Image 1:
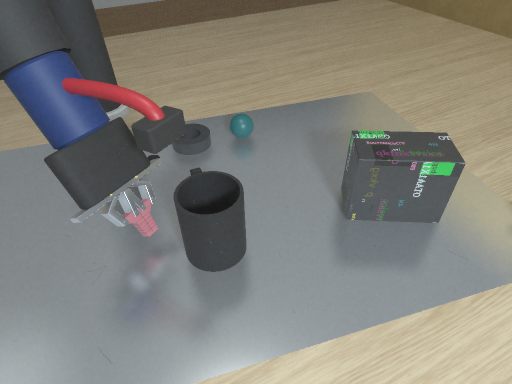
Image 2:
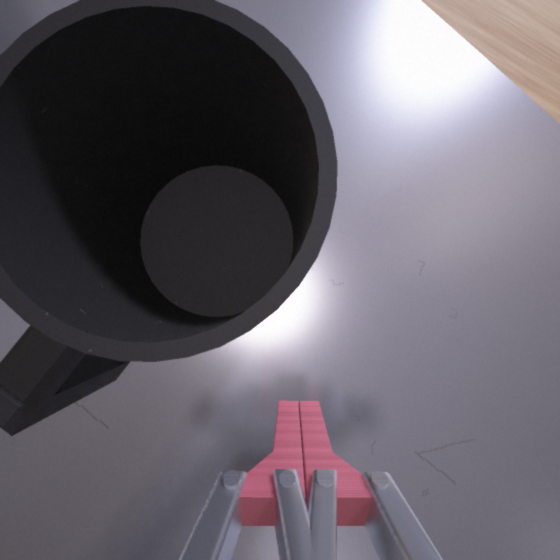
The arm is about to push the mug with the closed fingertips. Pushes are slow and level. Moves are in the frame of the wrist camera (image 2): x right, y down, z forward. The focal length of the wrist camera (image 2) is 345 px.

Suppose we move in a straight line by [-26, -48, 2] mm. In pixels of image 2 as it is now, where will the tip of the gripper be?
[228, 283]

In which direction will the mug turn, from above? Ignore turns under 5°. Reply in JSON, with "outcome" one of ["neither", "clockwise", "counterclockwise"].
{"outcome": "neither"}
